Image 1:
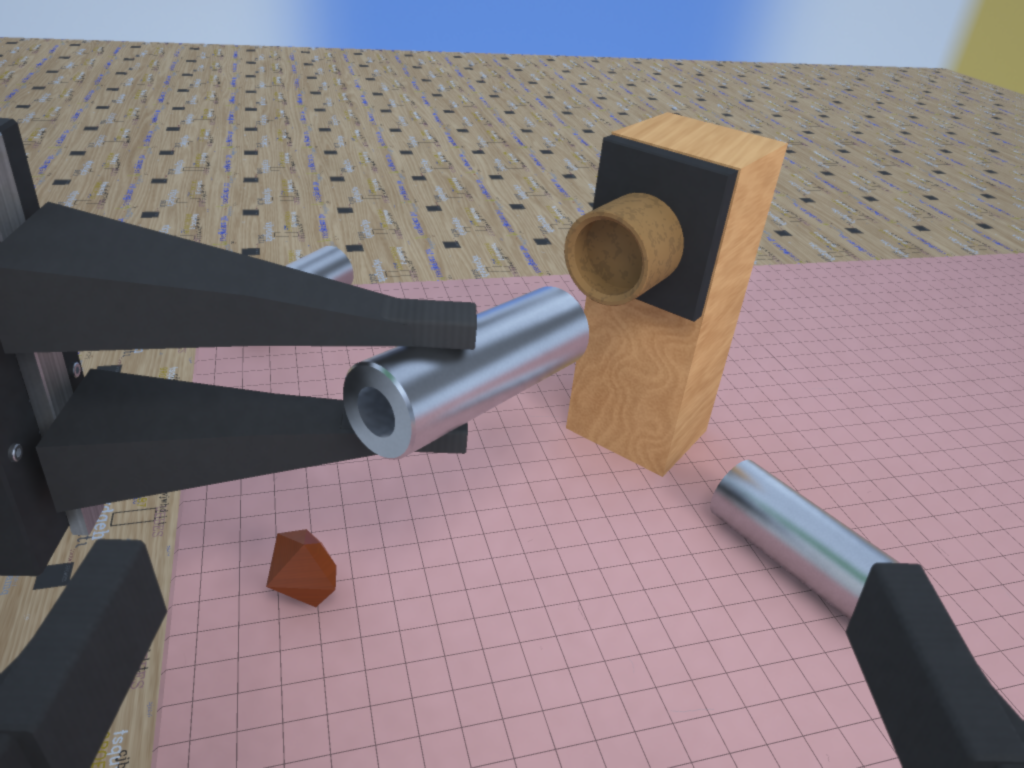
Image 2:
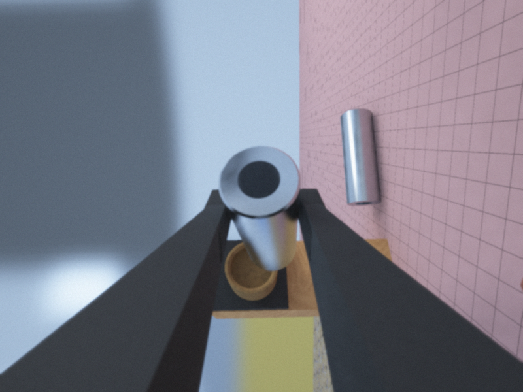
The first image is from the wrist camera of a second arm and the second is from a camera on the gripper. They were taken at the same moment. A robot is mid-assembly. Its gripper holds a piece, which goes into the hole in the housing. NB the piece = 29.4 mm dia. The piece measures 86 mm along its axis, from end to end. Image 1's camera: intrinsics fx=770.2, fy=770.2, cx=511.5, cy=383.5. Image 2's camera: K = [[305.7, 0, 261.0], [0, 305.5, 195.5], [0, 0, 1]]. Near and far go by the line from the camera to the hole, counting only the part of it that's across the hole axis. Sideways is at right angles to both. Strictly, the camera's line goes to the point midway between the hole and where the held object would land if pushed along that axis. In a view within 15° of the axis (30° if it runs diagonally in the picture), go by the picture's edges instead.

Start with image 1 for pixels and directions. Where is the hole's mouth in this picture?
[604, 259]
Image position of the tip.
[554, 326]
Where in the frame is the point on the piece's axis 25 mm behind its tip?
[511, 347]
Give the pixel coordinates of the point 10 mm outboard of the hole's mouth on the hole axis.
[591, 267]
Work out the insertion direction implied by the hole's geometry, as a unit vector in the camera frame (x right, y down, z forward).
[0.60, -0.41, 0.69]
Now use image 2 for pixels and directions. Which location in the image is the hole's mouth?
[251, 266]
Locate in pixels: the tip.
[271, 246]
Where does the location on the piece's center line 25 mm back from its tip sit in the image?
[269, 233]
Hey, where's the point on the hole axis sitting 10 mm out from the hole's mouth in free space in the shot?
[250, 262]
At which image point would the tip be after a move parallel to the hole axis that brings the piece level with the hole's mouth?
[270, 262]
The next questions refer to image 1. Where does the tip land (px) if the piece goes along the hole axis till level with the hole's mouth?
[605, 294]
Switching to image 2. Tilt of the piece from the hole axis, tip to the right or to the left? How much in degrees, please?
4° right
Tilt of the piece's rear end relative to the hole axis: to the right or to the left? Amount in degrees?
4° left
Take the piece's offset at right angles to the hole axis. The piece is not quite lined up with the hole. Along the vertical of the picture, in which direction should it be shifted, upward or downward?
Downward
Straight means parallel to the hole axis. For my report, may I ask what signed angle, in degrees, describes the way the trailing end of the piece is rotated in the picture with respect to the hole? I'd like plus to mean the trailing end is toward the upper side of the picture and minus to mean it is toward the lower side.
-2°
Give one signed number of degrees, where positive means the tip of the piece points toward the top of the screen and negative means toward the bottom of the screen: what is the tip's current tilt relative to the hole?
2
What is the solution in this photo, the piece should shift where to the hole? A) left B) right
A
